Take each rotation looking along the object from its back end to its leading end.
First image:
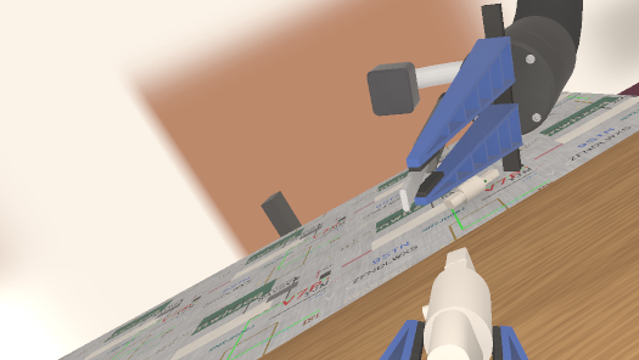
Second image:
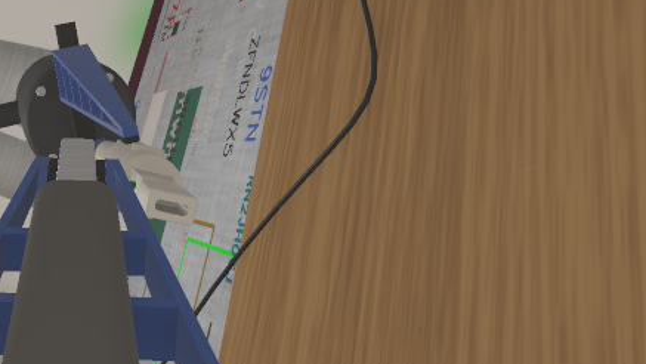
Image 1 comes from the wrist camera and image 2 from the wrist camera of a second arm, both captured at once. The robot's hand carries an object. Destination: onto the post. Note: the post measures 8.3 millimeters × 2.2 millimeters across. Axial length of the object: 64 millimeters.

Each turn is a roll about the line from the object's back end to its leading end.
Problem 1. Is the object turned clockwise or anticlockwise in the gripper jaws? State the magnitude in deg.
24° anticlockwise
